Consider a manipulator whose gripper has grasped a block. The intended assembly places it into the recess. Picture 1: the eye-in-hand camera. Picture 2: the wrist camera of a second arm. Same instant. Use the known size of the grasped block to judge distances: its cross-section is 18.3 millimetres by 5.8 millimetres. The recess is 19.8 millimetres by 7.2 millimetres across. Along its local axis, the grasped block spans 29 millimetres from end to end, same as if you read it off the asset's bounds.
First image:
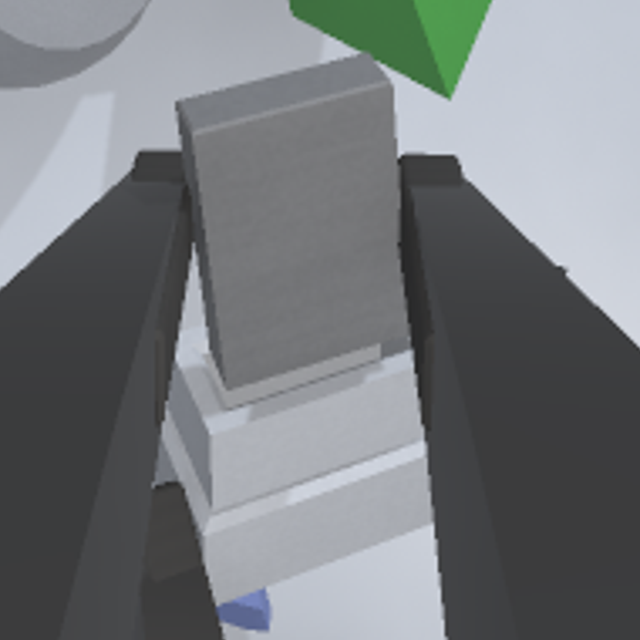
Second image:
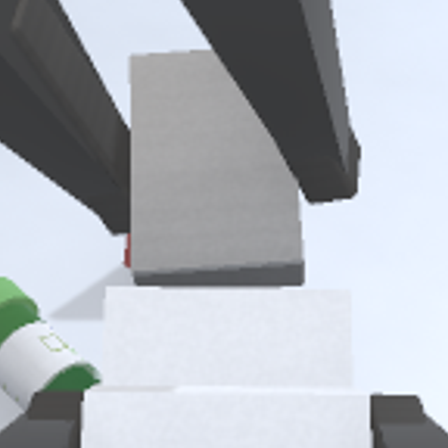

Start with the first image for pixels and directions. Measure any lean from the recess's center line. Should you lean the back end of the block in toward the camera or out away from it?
toward

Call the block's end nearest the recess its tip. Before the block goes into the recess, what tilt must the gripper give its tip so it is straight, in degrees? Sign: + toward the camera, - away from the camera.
-5°

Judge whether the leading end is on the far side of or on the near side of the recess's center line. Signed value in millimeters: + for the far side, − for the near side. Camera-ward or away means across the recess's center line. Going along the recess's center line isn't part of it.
-2

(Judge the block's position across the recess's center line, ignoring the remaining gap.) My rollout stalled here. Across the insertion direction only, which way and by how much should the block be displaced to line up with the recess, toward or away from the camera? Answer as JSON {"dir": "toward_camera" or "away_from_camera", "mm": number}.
{"dir": "away_from_camera", "mm": 2}

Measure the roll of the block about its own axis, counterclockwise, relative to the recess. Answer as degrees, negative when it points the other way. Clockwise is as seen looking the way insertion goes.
-4

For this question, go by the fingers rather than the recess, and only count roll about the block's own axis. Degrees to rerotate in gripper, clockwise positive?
+20°

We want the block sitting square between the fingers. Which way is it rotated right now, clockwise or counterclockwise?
Right now it's rotated counterclockwise, by 20°.

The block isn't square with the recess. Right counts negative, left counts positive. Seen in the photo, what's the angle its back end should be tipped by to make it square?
-6°

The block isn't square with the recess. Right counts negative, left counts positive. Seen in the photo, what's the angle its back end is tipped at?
6°
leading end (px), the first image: (309, 345)
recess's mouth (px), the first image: (309, 344)
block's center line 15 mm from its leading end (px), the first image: (296, 219)
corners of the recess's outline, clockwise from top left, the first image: (202, 348), (383, 291), (415, 341), (228, 403)
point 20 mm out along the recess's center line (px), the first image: (313, 189)
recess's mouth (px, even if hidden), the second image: (227, 307)
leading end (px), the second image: (219, 280)
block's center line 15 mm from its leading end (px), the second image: (214, 162)
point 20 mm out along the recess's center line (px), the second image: (229, 141)
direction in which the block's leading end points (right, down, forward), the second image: [0.05, 0.87, -0.49]
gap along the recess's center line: 2 mm
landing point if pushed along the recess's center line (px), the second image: (219, 301)
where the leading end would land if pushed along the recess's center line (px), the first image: (309, 362)

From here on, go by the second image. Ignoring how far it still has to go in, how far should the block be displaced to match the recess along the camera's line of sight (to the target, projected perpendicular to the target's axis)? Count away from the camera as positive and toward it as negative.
+2 mm

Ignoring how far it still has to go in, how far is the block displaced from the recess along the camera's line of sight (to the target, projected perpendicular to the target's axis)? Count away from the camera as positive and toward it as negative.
-2 mm
